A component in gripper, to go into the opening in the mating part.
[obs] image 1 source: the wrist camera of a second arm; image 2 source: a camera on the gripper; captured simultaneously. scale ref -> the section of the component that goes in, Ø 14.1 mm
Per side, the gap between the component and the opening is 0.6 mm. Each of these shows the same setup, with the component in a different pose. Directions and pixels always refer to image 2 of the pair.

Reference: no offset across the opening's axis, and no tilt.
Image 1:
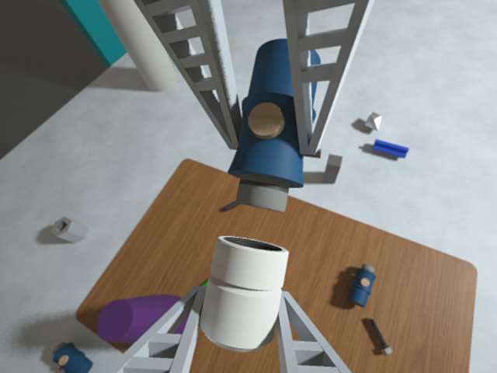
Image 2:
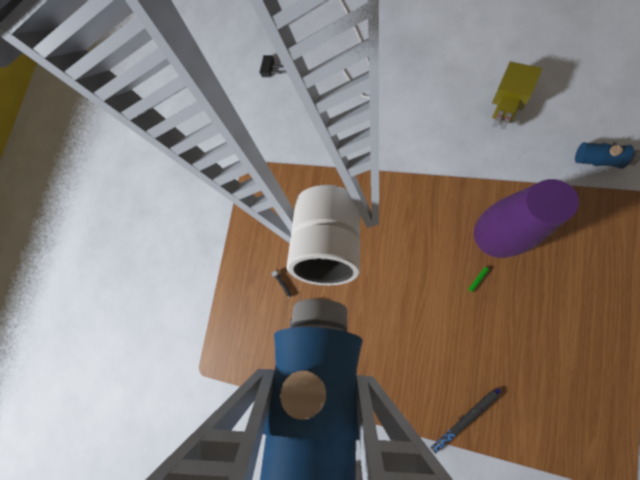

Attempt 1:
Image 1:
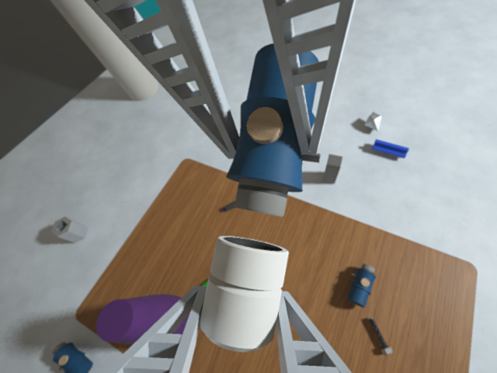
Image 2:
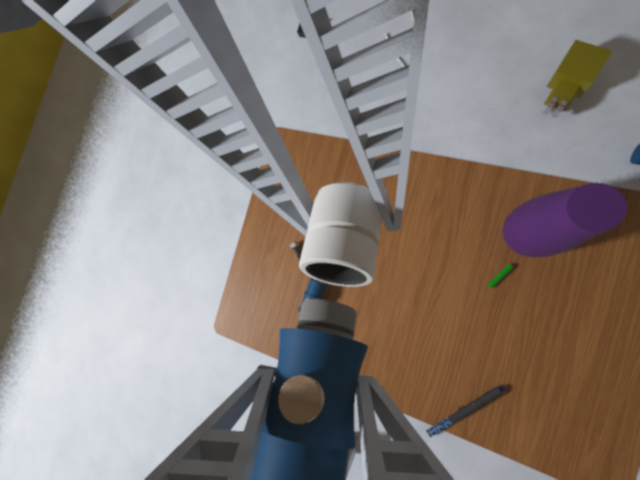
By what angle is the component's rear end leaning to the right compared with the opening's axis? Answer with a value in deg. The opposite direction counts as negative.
0
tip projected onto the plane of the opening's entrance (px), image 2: (335, 274)
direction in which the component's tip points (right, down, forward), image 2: [0.18, -0.90, 0.40]
